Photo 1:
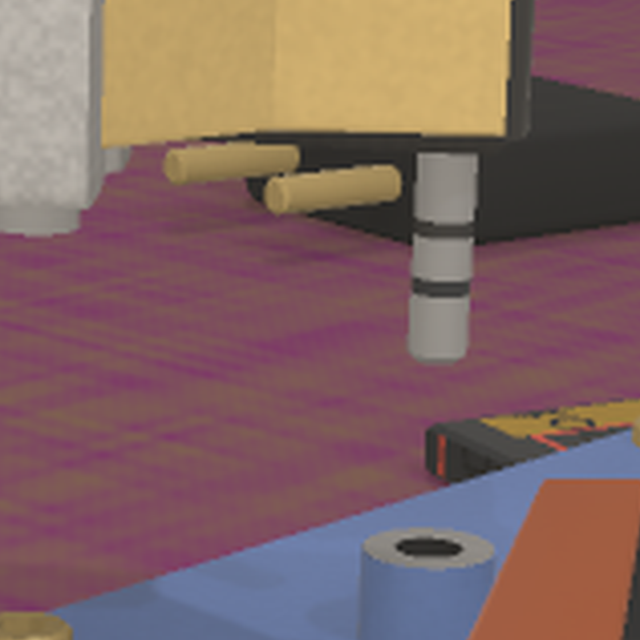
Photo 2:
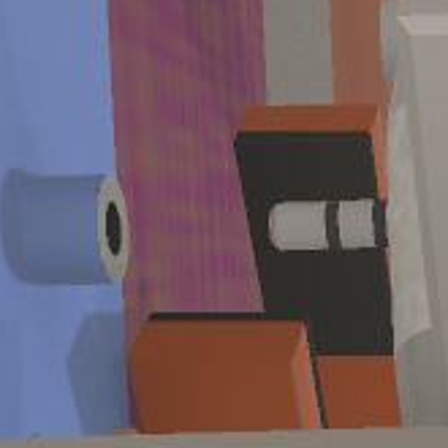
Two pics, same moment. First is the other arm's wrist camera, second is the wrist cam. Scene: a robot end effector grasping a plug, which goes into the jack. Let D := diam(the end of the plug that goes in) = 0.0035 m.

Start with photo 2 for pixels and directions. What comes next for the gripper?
It's lined up and straight, so push it straight in.
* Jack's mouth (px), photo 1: (428, 548)
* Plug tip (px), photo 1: (436, 359)
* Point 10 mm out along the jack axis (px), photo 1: (436, 389)
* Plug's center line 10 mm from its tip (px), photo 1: (445, 195)
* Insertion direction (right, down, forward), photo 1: [-0.07, 0.97, 0.23]
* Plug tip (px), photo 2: (272, 227)
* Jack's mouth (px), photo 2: (113, 228)
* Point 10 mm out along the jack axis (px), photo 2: (246, 224)
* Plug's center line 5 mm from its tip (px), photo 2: (339, 224)
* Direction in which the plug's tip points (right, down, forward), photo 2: [-1.00, 0.03, 0.01]
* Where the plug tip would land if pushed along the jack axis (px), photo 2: (113, 232)
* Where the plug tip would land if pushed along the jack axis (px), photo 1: (427, 549)
